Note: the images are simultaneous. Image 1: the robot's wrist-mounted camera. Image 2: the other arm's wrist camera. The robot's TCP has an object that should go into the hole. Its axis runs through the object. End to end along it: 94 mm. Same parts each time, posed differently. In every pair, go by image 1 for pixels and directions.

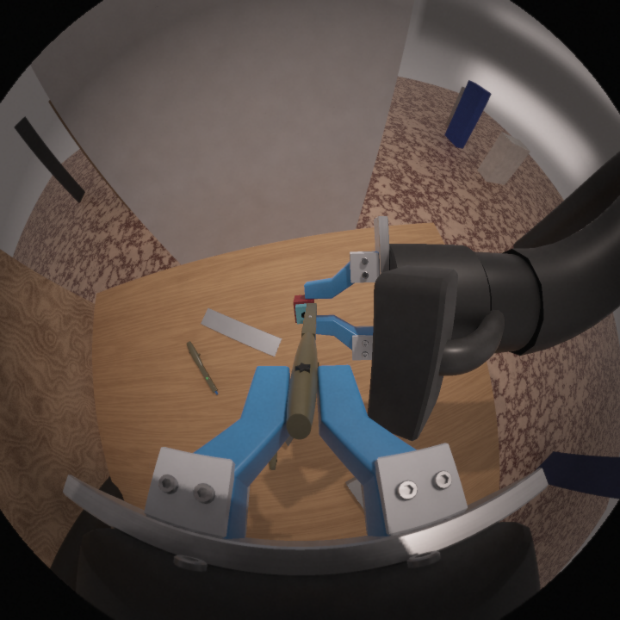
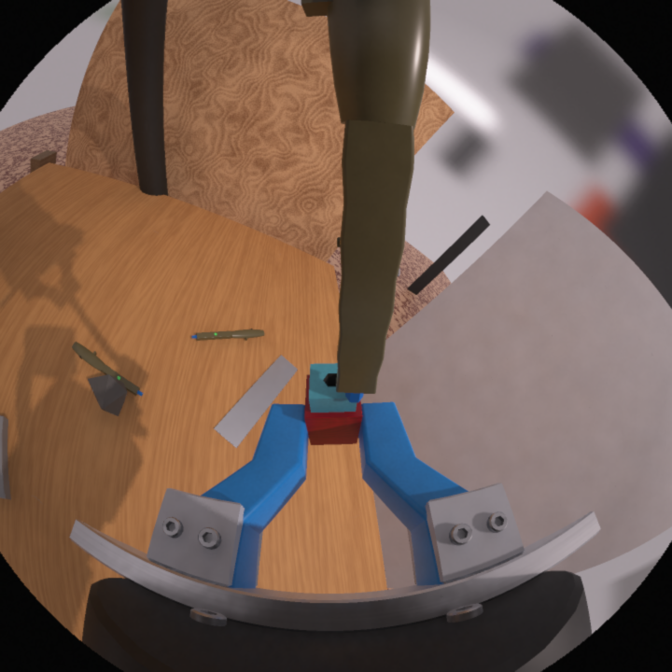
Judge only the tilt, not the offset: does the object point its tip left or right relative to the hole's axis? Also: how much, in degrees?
2.4 deg right
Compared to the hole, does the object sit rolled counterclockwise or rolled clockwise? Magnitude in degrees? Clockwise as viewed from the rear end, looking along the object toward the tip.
5.5 deg clockwise
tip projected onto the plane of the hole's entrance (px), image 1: [311, 307]

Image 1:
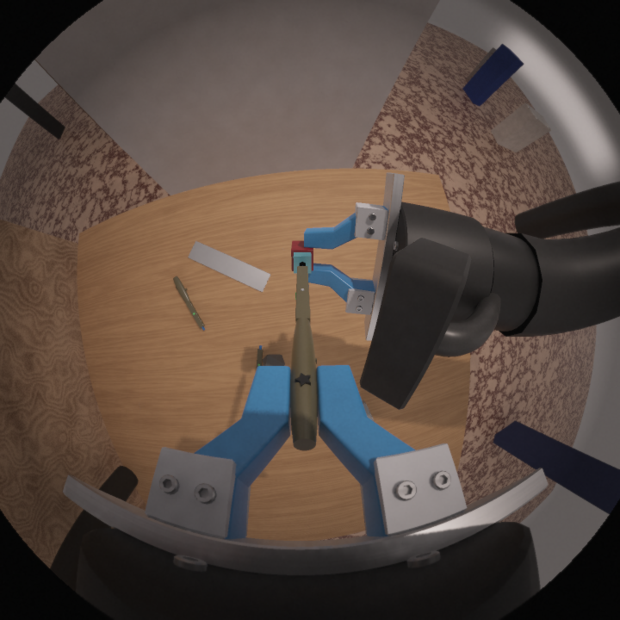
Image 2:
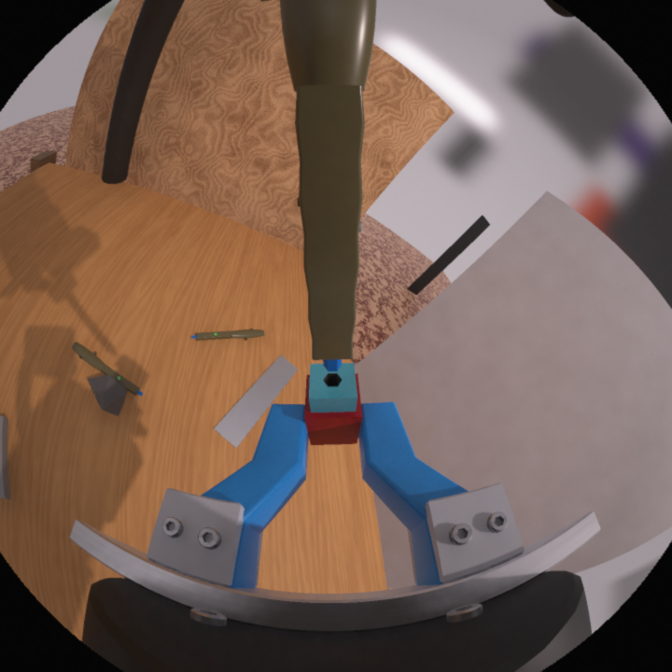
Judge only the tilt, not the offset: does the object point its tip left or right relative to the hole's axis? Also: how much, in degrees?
0.0 deg
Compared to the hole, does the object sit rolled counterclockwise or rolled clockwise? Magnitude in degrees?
0.0 deg
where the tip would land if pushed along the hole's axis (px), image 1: [302, 265]

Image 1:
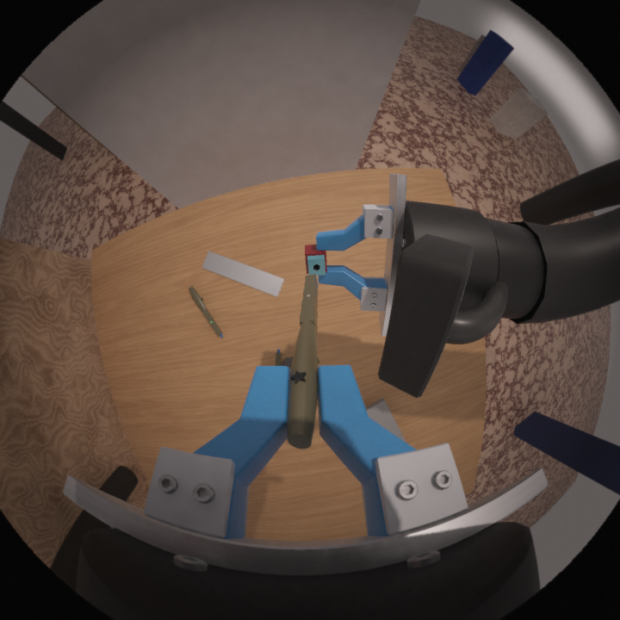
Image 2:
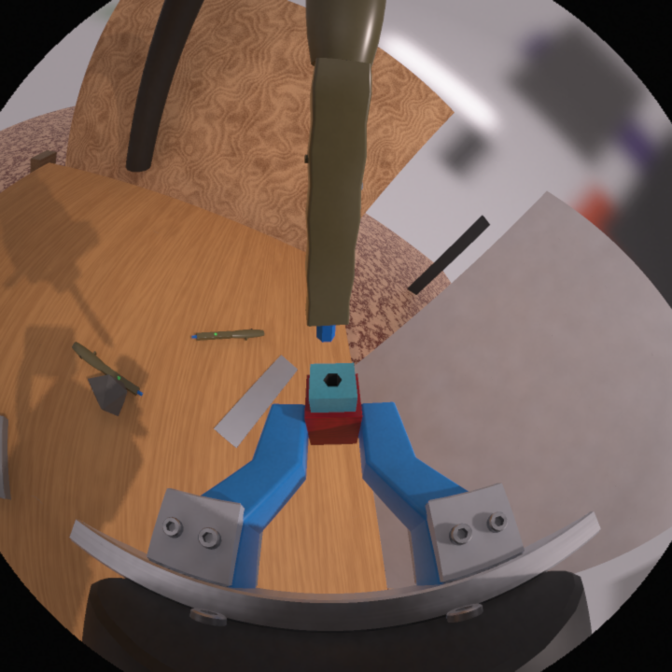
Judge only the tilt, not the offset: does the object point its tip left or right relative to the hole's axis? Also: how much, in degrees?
2.8 deg right
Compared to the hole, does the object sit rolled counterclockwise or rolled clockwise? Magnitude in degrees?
6.8 deg counterclockwise
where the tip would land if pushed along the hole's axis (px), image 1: [311, 269]
